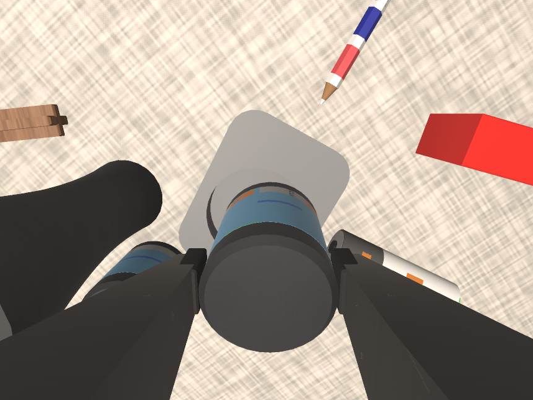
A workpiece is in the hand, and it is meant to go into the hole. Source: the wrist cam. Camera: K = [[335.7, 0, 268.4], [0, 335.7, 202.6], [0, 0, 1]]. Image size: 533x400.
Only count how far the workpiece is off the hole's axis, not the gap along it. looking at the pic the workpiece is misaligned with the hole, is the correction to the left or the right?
to the left

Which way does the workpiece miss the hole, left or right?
right

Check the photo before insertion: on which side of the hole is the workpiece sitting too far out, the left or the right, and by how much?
The right, 7 mm

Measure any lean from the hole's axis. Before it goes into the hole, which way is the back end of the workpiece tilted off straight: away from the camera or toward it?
The back end is tilted 5° away from the camera.

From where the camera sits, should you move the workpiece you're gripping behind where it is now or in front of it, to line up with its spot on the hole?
Behind

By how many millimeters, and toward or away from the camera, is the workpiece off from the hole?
5 mm toward the camera.
